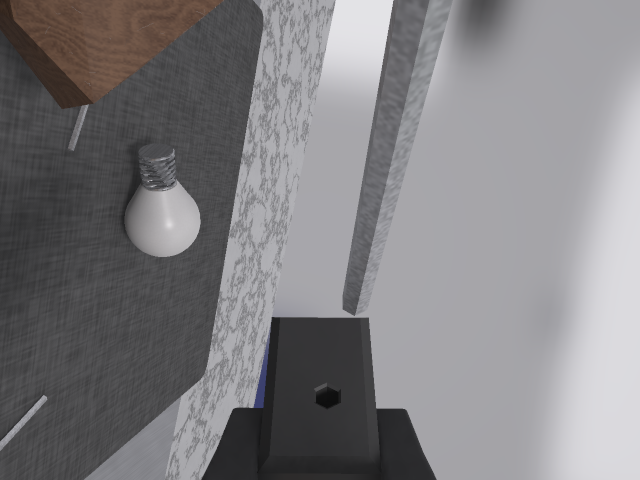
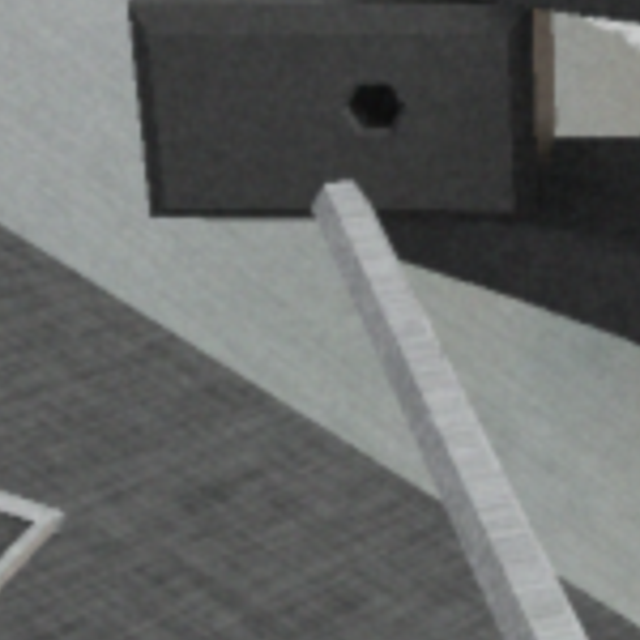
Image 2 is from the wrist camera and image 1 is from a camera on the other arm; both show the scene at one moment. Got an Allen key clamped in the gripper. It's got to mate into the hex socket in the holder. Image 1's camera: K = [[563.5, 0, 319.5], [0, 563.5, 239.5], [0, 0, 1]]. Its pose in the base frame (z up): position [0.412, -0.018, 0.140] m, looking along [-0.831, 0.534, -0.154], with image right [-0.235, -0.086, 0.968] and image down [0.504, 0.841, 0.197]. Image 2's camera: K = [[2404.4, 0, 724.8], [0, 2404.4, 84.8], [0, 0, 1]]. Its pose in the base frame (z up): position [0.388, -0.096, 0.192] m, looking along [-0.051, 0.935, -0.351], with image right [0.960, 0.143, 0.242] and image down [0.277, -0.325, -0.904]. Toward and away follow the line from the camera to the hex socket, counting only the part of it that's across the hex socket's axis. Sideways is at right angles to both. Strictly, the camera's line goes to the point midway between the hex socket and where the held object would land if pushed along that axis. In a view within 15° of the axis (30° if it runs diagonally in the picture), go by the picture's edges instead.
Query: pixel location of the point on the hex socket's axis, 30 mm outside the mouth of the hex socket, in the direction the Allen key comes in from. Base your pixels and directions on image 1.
(330, 211)

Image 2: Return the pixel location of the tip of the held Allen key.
(339, 203)

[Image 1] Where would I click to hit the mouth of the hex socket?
(327, 395)

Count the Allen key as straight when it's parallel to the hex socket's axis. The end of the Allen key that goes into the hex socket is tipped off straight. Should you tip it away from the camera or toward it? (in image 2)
toward

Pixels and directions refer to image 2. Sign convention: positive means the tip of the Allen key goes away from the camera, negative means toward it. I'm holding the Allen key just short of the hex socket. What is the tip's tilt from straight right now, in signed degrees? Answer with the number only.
9

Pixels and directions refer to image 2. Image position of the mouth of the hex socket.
(373, 109)

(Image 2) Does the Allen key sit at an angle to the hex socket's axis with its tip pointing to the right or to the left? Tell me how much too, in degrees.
18 degrees left

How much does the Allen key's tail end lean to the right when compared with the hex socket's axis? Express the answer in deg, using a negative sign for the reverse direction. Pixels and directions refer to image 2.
18

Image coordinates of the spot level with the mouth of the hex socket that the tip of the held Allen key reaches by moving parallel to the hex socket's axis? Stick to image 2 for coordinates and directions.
(386, 68)

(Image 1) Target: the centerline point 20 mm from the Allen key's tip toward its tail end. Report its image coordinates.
(377, 198)

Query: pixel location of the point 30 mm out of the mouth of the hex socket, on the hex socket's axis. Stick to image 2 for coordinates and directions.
(288, 358)

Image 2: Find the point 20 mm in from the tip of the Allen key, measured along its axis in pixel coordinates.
(419, 372)

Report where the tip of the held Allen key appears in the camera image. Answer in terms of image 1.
(354, 303)

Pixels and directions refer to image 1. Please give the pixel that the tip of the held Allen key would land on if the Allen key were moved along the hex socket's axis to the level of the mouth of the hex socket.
(348, 401)

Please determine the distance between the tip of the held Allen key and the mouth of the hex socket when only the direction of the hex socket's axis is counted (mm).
18.3

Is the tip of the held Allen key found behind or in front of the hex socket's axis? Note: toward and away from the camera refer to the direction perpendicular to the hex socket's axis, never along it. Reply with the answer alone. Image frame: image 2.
In front

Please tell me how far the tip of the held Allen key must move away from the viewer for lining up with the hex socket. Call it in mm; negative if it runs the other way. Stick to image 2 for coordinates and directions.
2.9

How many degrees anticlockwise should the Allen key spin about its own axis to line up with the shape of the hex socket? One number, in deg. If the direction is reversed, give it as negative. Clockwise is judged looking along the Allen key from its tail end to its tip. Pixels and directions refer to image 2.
0

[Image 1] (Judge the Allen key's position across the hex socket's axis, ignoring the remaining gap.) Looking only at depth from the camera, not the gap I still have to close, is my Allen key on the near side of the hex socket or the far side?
It's on the near side.

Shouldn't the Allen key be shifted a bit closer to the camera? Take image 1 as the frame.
No
